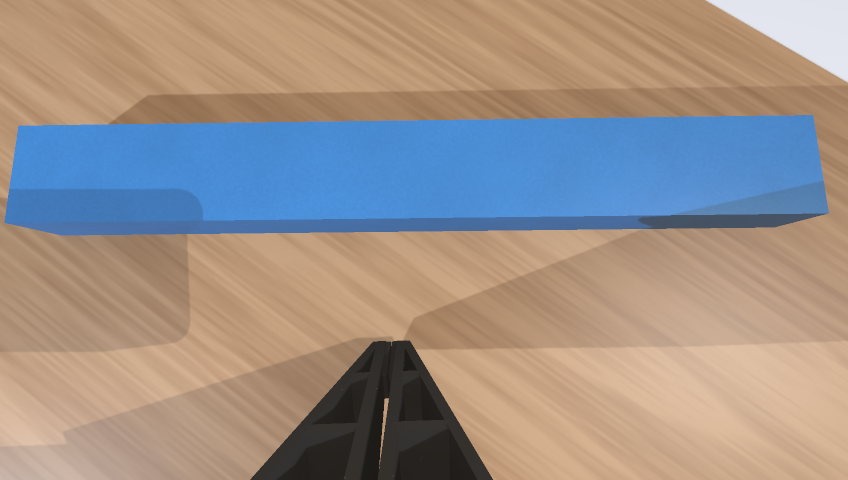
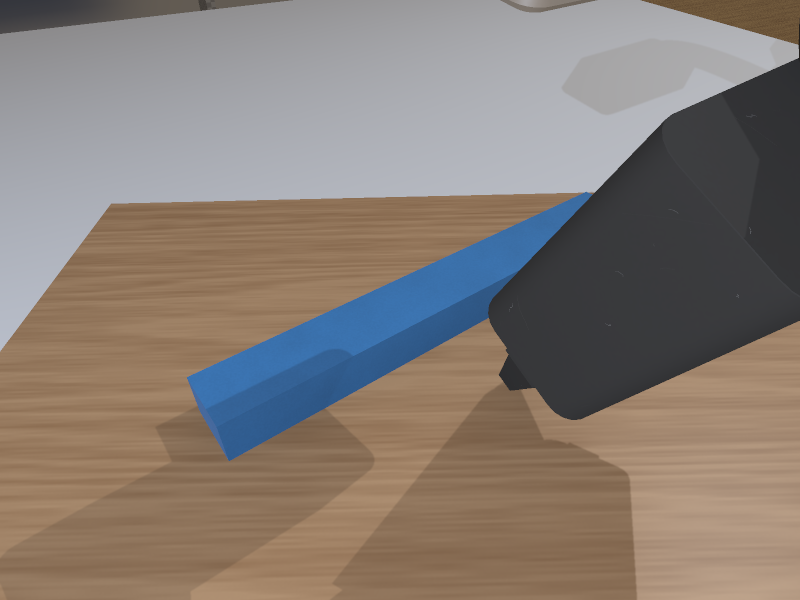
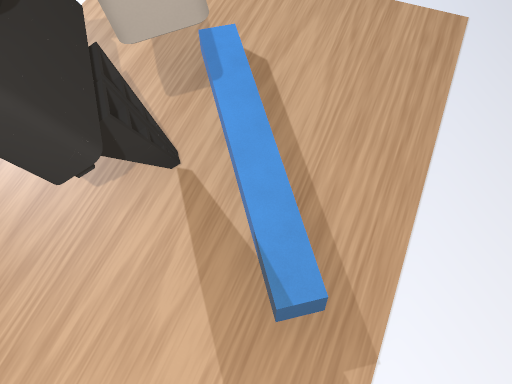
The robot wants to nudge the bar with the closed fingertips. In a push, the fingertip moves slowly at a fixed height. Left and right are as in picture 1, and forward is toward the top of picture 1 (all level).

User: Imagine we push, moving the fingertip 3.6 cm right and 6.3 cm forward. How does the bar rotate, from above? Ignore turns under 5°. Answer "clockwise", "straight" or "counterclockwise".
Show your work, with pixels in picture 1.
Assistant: The push goes from (392, 352) to (520, 124).
In picture 1, it goes mostly up.
The center of mass is at (414, 178).
The push's line passes right of the center of mass.
Pushing up, right of the center of mass, turns it counterclockwise.
Answer: counterclockwise
